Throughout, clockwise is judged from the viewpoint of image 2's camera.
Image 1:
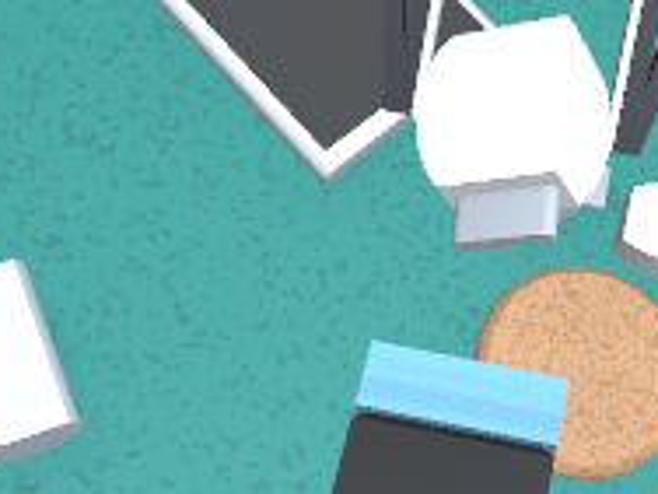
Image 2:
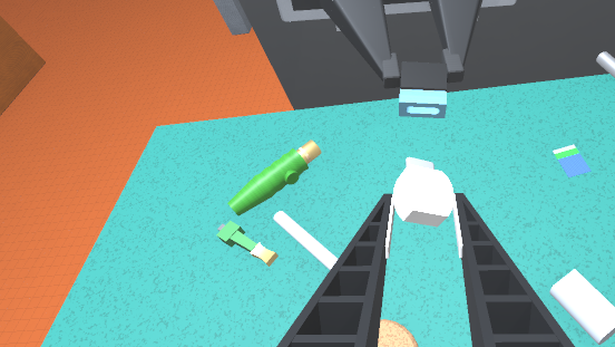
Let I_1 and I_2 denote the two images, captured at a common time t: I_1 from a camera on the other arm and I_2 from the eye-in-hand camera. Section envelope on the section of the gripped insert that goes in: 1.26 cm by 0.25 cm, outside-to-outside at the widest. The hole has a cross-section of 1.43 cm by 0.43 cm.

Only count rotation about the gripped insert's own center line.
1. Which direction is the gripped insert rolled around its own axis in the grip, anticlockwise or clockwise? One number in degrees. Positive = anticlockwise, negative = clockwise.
-27
